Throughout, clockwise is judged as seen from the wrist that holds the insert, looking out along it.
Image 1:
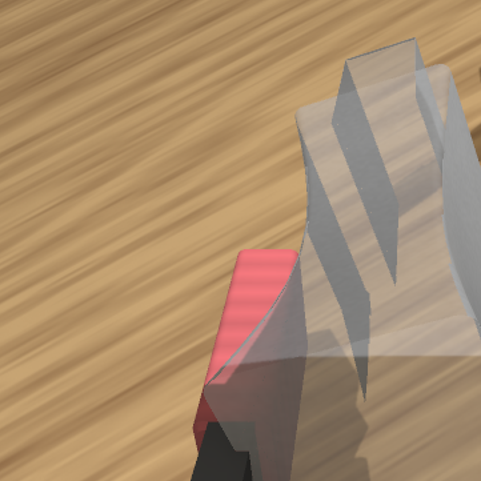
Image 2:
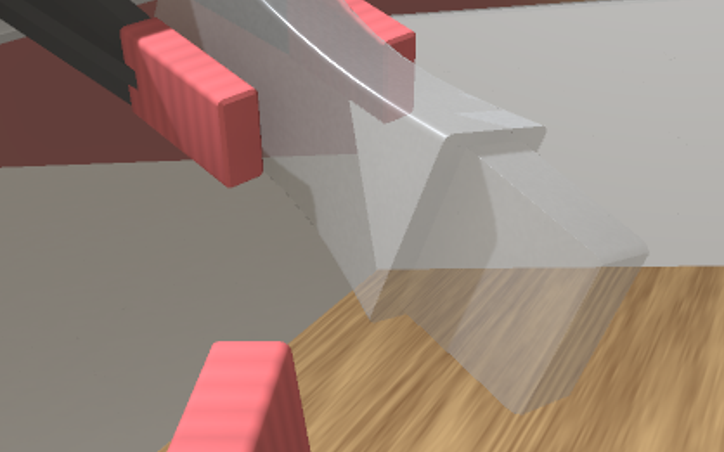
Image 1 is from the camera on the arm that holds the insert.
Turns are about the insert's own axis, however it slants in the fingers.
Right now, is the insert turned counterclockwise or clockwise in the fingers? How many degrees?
18° counterclockwise

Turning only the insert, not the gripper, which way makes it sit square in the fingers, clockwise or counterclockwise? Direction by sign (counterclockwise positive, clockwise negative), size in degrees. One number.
-18

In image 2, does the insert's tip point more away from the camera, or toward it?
Toward
